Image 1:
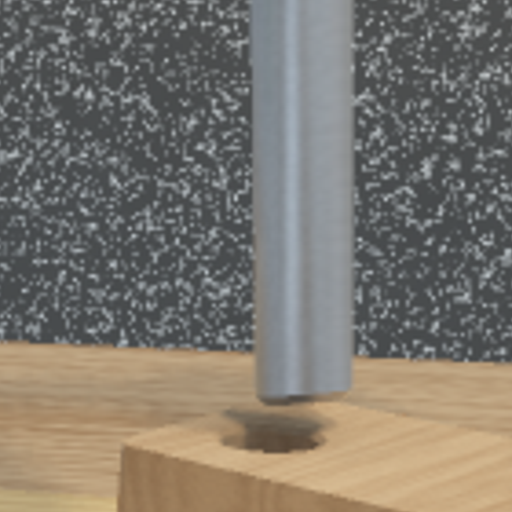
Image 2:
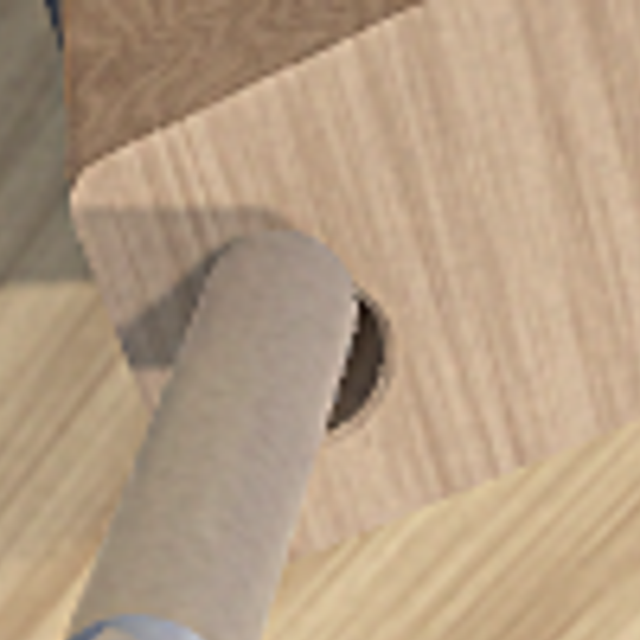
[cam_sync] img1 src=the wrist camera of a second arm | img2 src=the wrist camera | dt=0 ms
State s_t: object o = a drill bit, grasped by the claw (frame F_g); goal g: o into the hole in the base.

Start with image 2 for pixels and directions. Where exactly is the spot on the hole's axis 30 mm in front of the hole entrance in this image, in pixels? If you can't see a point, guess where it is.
(345, 574)
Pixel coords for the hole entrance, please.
(306, 366)
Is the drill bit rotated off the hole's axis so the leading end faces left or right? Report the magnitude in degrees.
12 degrees right
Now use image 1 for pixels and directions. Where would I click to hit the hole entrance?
(269, 438)
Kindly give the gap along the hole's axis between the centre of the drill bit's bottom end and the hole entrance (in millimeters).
3.1
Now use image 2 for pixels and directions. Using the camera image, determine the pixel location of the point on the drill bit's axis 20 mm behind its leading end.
(234, 437)
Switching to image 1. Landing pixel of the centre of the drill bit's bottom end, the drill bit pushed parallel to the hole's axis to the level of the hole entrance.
(300, 428)
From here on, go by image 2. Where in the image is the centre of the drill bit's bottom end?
(280, 306)
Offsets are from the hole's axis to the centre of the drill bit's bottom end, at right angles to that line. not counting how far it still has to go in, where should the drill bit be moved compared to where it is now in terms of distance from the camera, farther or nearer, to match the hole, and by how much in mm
farther, 6.0 mm
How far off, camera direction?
6.0 mm too close to the camera.
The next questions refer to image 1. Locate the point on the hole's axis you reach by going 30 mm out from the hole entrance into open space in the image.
(298, 166)
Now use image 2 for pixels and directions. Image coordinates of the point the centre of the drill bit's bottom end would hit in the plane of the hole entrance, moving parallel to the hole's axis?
(277, 287)
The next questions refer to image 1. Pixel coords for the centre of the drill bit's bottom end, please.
(303, 402)
